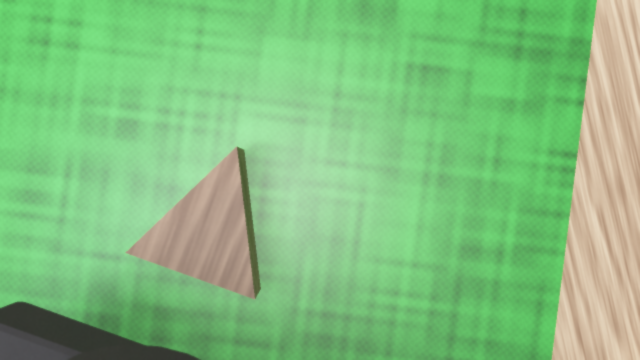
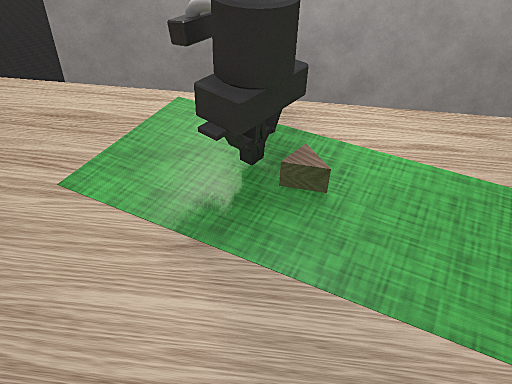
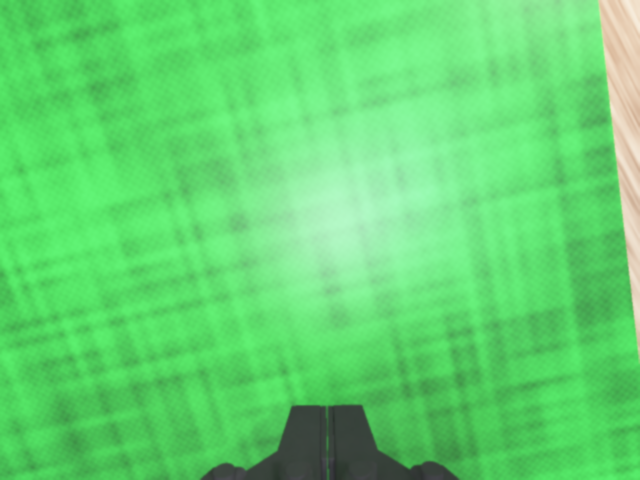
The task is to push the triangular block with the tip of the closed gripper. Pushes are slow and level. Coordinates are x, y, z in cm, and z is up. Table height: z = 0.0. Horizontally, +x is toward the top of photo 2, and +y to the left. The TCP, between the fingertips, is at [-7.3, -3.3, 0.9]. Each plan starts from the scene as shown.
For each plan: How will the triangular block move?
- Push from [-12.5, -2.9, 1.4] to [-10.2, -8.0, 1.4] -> It slides, and turns clockwise by about 30° (seen from above).
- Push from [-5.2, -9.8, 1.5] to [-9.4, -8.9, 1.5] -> It slides, and turns counterclockwise by about 25° (seen from above).
